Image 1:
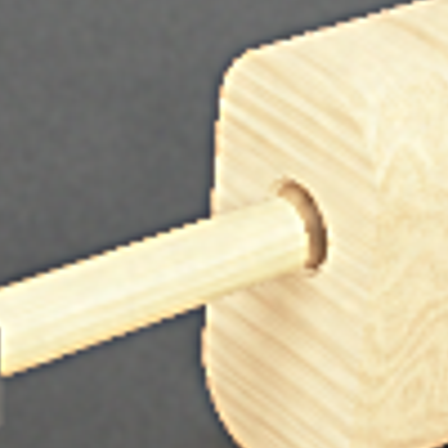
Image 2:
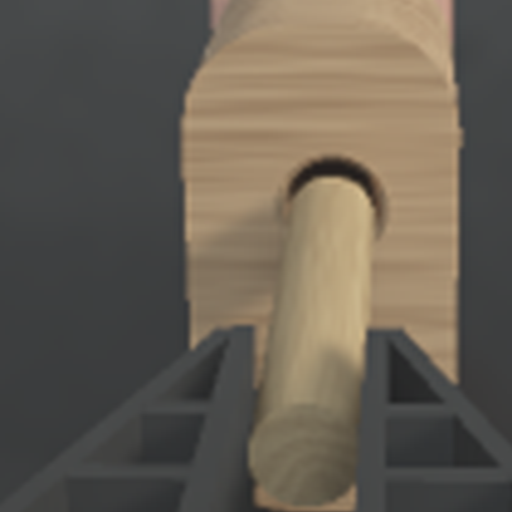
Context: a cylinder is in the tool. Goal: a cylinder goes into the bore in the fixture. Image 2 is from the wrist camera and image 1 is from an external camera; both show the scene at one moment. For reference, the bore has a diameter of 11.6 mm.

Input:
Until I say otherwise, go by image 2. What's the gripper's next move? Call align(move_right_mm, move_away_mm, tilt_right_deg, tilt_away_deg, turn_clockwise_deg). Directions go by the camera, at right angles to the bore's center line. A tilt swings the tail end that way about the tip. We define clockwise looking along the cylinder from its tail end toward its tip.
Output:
align(-0.1, -0.2, 0, 0, 0)
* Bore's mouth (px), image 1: (295, 228)
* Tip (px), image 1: (283, 234)
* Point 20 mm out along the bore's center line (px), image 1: (172, 271)
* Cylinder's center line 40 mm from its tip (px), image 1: (25, 324)
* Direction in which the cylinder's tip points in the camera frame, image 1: [0.78, -0.35, 0.51]
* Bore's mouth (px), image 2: (331, 209)
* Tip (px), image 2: (331, 217)
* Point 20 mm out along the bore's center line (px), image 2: (324, 272)
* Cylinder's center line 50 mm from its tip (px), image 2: (310, 407)
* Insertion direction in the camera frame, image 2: [0.01, -0.39, 0.92]
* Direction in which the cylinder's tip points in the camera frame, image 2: [0.01, -0.39, 0.92]
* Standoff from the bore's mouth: 2 mm
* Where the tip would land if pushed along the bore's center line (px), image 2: (331, 211)
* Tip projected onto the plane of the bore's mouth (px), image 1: (295, 230)
